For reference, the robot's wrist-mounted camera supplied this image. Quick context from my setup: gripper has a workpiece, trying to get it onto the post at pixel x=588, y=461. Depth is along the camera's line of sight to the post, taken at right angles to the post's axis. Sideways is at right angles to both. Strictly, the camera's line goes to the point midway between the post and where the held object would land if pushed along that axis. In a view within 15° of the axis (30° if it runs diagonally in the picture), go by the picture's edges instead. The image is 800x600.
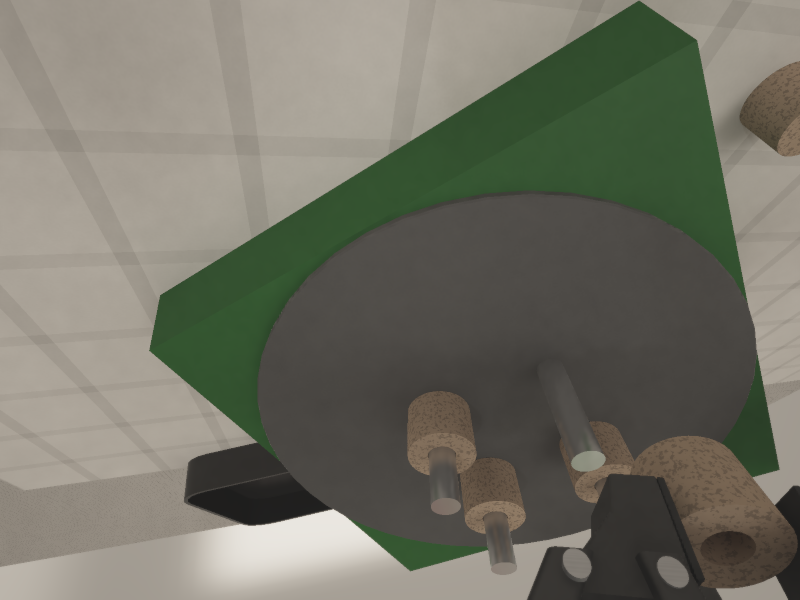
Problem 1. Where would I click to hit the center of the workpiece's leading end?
[682, 474]
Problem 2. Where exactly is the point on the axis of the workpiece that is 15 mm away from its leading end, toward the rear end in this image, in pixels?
[716, 530]
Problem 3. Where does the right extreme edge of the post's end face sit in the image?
[604, 456]
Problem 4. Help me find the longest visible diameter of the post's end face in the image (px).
35 px
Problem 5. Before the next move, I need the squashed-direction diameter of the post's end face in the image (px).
20 px
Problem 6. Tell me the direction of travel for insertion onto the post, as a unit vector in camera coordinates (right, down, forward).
[0.01, -0.54, 0.84]
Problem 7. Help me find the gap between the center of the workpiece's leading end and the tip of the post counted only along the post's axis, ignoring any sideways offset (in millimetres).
11.1 mm
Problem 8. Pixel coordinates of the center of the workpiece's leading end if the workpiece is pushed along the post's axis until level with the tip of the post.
[659, 436]
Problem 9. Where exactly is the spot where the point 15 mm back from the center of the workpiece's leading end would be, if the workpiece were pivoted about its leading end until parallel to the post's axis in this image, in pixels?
[722, 539]
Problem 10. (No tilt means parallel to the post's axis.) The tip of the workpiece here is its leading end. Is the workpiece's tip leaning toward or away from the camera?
It's leaning away from the camera.
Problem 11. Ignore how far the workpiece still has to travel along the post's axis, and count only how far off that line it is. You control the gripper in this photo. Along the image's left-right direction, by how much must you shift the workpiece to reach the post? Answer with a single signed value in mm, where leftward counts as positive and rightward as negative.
+19.1 mm
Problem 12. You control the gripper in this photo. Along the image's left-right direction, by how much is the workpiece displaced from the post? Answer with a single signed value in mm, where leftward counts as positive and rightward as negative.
-19.1 mm
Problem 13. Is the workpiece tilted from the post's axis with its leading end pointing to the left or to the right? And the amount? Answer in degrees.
right, 1 deg
